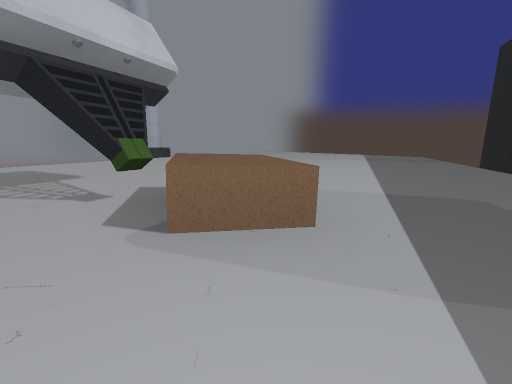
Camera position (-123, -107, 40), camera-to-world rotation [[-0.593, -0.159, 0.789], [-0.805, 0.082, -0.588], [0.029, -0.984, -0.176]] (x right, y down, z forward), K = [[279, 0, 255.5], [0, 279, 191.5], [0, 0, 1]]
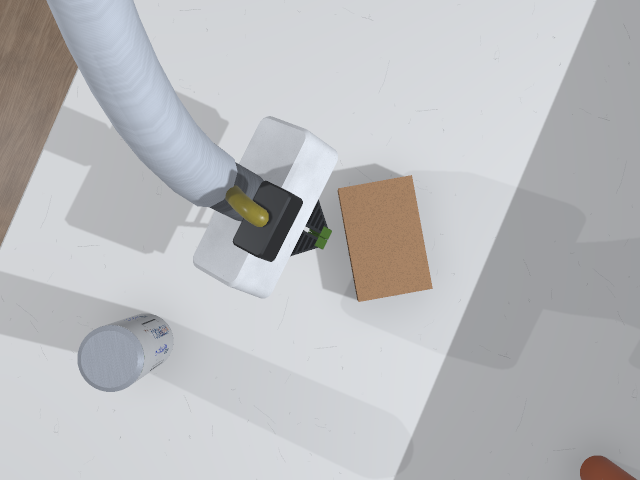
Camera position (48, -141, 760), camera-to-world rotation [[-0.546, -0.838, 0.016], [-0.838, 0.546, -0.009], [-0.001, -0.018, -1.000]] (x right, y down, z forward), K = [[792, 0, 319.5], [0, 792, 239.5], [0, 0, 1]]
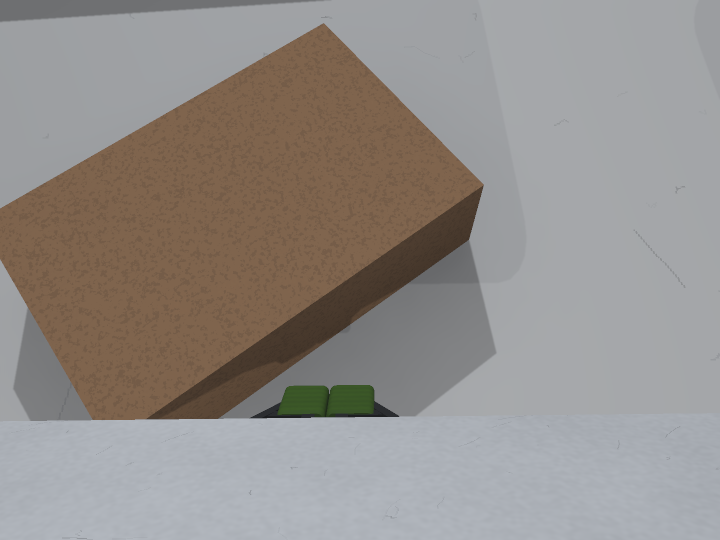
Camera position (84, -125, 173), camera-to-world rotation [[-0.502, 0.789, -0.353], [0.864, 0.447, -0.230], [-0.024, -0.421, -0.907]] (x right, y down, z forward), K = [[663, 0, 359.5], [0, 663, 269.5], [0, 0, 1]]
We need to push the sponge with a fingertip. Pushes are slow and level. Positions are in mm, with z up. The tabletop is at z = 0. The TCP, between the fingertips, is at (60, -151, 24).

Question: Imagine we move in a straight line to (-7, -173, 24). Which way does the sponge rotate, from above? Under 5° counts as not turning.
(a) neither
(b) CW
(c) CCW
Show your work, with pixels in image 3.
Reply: The push goes from (330, 415) to (386, 157).
In image 3, it goes mostly up.
The center of mass is at (242, 231). Projected to the push's height, it's at (236, 214).
The push's line passes right of the center of mass.
Pushing up, right of the center of mass, turns it counterclockwise.
Answer: c
